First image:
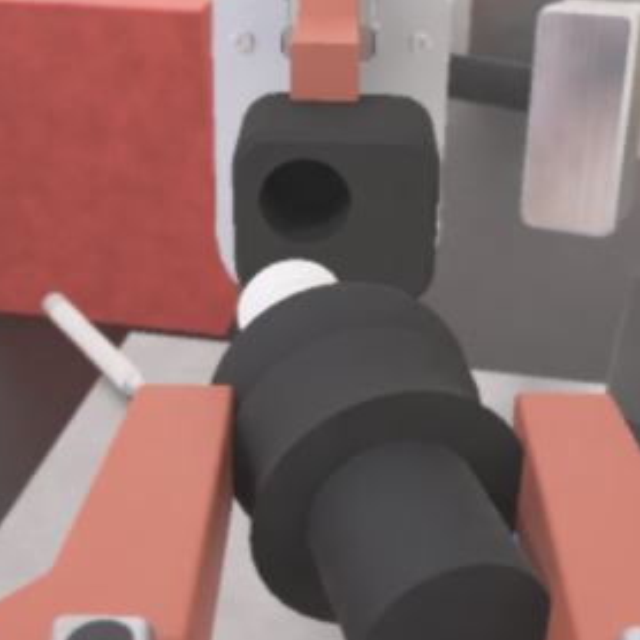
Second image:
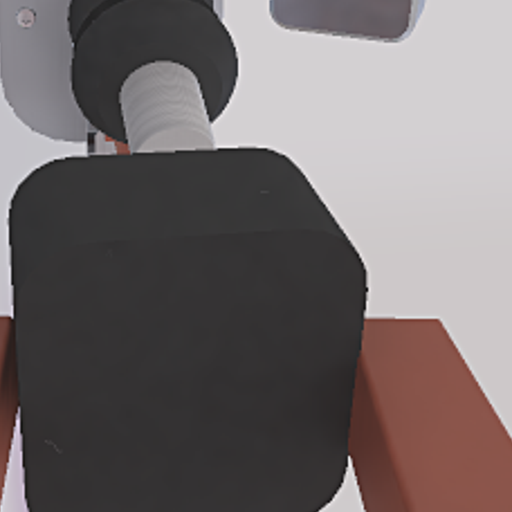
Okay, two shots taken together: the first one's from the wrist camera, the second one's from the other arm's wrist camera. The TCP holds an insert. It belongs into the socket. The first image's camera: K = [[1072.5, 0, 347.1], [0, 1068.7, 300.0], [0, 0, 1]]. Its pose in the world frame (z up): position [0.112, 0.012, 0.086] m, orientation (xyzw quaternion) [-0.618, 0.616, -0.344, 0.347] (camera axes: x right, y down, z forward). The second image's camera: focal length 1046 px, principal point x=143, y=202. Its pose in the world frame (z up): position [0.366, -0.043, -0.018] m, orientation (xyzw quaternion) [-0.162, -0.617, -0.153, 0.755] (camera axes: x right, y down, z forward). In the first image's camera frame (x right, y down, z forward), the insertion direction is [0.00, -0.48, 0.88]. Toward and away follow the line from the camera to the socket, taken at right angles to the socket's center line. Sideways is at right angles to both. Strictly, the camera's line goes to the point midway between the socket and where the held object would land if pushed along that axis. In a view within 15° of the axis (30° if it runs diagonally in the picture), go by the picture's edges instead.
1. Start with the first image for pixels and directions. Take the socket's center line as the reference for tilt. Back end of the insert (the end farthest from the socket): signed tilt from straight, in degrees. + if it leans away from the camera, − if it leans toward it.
-2.1°
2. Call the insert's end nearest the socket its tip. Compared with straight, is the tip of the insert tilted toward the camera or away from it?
The tip is tilted 2.1° away from the camera.
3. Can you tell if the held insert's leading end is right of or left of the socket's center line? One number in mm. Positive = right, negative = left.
-1
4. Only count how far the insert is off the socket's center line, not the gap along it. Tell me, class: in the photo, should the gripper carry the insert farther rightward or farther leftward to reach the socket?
It should carry it farther rightward.
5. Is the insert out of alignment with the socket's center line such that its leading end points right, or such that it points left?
Left
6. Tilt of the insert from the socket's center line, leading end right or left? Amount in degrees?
16.2 degrees left
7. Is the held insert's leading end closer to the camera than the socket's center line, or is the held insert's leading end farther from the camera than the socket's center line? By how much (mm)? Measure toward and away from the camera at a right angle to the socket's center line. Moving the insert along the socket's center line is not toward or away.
6 mm closer
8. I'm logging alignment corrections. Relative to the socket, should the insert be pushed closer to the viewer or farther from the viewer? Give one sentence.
It should be pushed farther from the viewer.
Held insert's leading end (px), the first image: x=289, y=306
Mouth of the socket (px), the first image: x=305, y=201
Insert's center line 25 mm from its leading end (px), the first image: x=346, y=419
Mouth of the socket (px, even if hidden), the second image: x=192, y=324
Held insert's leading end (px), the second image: x=175, y=160
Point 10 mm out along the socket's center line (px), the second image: x=177, y=279
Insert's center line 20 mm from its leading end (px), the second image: x=157, y=83
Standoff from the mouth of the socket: 46 mm
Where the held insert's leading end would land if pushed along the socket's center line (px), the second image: x=246, y=320
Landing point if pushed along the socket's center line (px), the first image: x=304, y=166
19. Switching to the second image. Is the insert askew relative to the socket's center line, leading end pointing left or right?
Left
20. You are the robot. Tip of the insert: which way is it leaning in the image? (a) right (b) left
b
